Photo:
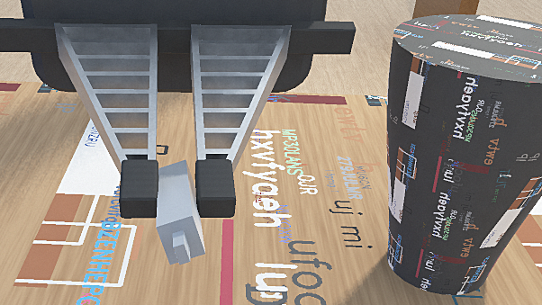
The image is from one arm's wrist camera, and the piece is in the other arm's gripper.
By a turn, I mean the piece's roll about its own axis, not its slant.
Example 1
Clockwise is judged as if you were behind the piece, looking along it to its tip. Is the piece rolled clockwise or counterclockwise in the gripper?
Clockwise
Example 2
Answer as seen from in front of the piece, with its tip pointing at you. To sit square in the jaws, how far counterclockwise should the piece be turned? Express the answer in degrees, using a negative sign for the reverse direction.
-18
